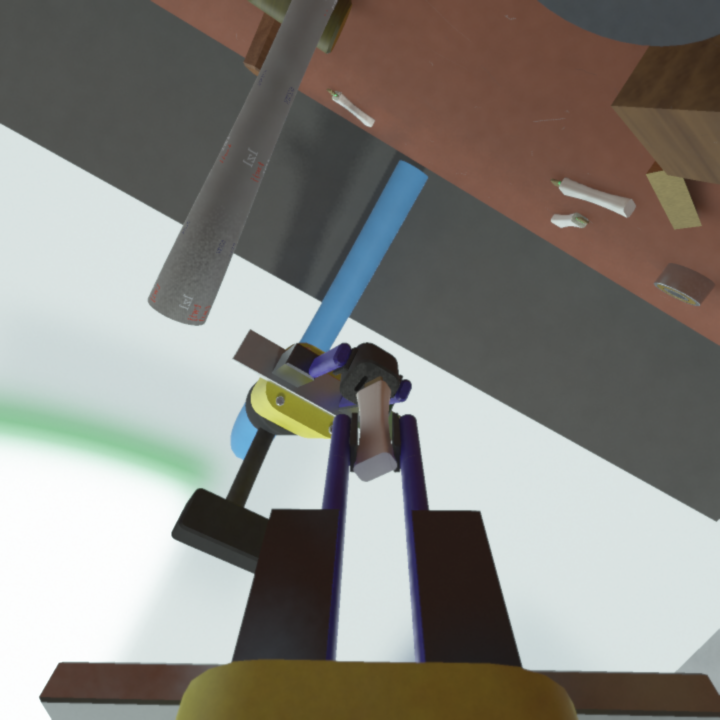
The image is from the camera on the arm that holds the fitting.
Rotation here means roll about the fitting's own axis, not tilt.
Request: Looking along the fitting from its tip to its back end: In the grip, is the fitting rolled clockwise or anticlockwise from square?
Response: Clockwise
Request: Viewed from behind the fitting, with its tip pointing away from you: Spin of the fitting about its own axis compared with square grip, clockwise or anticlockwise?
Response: Anticlockwise
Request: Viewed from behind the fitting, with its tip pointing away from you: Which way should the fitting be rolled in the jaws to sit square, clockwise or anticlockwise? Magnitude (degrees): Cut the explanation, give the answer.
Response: 30° clockwise
